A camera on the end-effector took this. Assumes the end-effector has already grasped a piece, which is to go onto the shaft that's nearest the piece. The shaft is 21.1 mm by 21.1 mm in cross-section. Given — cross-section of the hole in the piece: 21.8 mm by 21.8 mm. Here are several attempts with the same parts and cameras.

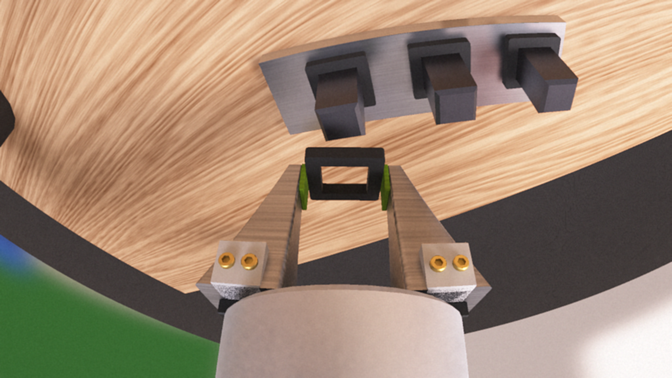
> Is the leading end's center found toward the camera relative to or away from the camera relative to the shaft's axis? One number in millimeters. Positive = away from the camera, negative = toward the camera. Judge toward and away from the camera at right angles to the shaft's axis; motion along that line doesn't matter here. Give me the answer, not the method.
11
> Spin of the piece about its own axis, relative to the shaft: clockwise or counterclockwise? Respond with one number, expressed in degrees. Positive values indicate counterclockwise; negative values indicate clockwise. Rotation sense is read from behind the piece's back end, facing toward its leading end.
-13.0
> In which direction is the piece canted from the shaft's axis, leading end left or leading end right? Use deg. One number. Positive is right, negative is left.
-0.2
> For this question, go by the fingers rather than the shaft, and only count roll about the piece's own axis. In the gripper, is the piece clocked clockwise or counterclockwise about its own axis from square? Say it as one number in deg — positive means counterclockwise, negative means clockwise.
0.0
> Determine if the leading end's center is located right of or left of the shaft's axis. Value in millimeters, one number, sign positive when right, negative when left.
2

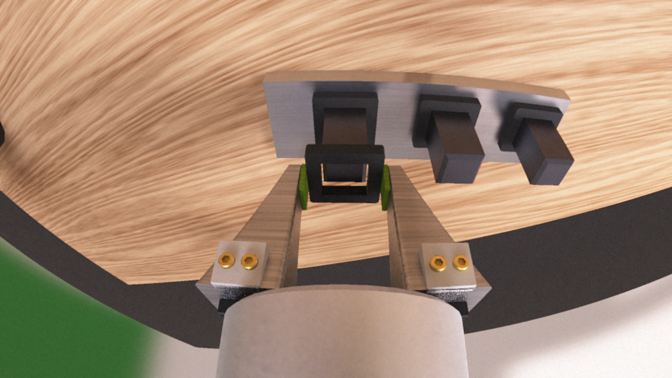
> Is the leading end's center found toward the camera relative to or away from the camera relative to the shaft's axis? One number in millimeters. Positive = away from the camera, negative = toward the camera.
0
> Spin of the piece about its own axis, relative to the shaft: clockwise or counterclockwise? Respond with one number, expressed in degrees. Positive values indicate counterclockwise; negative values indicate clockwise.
0.0
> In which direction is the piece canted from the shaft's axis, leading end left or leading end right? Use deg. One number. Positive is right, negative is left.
0.0
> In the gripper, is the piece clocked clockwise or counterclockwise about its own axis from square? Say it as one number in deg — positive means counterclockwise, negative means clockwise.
0.0
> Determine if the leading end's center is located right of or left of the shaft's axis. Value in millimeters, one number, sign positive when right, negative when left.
0

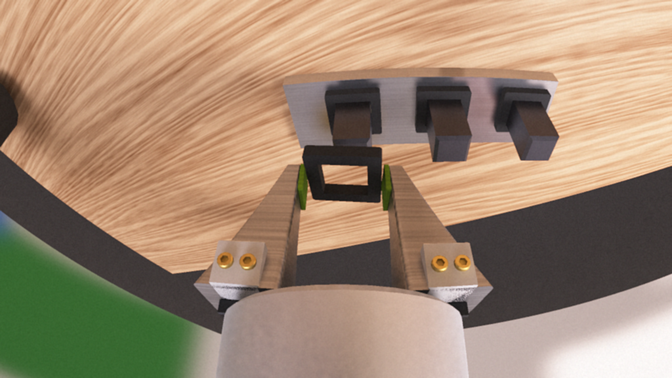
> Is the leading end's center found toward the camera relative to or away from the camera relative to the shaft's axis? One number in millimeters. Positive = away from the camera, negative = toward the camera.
-18
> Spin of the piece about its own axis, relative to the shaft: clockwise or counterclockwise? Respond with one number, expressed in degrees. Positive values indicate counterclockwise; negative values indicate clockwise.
-2.4
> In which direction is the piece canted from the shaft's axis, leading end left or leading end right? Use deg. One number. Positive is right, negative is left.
3.1
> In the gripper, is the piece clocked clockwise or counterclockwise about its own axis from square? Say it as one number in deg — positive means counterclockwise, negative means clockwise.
4.4
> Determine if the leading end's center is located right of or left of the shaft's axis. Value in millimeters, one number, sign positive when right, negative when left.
-3

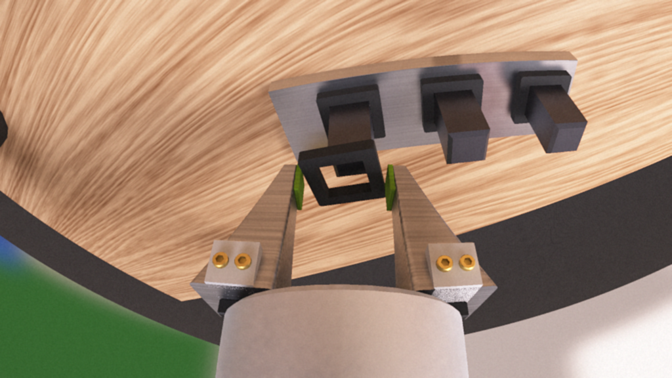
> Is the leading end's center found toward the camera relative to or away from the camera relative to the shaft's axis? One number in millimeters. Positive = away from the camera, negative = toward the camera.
-1
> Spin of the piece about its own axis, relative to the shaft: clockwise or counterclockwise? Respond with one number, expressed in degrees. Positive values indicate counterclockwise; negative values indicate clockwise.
3.2
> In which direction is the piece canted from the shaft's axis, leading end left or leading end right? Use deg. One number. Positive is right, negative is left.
0.3
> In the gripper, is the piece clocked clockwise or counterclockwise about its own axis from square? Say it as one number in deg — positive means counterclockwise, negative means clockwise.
14.3
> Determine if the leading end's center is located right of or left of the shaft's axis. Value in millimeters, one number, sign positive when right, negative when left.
-4

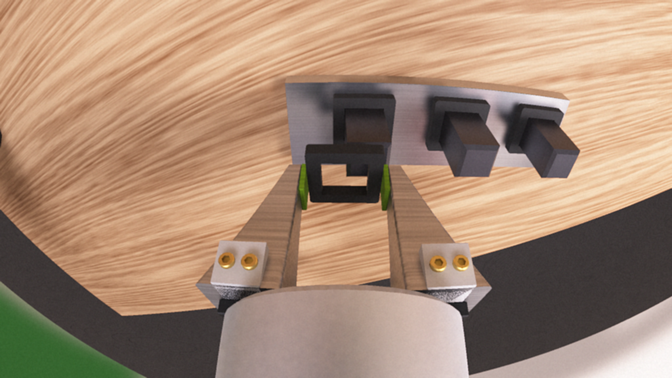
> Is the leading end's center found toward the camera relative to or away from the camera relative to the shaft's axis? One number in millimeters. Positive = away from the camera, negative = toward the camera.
0
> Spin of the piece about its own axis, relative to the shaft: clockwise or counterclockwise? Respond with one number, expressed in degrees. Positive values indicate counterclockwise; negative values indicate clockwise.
0.7
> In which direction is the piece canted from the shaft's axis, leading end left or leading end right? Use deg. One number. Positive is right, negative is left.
2.7
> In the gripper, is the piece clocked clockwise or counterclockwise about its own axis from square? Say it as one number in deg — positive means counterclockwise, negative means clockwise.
0.0
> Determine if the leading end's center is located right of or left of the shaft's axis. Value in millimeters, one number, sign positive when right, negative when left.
-12

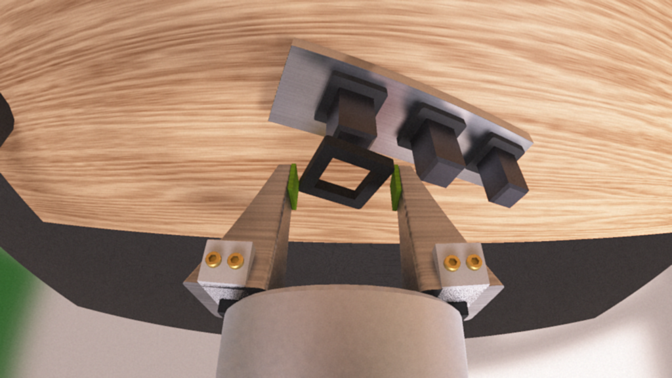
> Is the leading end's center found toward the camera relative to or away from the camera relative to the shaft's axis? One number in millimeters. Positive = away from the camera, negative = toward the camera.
-1
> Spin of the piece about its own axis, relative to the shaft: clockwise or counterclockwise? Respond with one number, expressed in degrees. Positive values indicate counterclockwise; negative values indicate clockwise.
-4.5
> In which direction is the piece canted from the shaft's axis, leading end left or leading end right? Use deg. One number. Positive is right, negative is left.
0.0
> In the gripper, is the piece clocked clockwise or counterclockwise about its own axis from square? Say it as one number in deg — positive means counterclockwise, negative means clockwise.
-25.7
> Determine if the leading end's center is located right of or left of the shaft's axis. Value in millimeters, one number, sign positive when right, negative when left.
-3

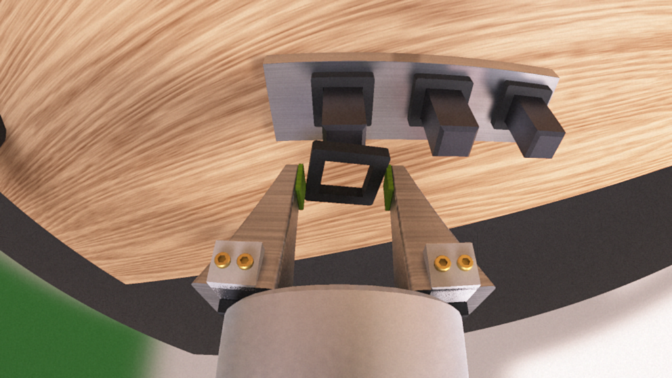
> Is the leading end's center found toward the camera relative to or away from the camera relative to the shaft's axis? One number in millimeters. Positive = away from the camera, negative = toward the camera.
5
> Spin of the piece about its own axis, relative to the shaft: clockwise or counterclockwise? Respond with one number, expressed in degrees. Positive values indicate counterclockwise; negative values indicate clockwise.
-10.5
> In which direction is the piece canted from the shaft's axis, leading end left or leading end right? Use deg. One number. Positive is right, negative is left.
-1.8
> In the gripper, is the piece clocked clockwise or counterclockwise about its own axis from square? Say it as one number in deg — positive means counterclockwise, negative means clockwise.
-10.5
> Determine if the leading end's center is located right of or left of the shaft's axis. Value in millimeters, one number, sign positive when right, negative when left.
0

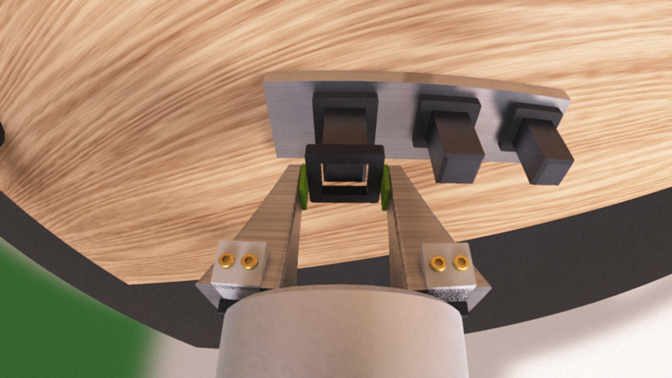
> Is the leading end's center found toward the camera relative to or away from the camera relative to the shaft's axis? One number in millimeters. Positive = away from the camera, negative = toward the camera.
0
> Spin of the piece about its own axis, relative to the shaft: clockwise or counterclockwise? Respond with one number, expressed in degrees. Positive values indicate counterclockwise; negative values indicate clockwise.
0.0
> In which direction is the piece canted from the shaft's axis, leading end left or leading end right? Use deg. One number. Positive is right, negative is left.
0.0
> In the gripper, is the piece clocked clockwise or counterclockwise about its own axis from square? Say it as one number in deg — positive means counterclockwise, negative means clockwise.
0.0
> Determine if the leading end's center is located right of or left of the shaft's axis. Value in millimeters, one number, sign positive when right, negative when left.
0
